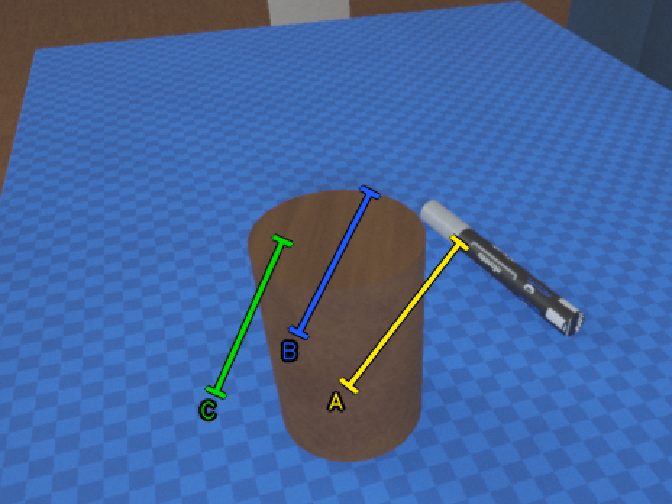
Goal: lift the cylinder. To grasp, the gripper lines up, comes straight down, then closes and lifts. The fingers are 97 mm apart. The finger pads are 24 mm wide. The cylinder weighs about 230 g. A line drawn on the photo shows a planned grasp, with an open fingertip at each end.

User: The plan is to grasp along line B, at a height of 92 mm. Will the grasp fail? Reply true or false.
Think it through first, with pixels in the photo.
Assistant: Open fingertips: [298, 332] and [370, 192]
Way in: clear.
The fingers overlap it by 9 mm from their tips.
Width at the pads: 68 mm
Once gripped, the pads press on it head-on.
Weight: about 230 g
Center of mass: [345, 330], 0 mm horizontally from the middle of where it's gripped
The pads can hold that.
Answer: false
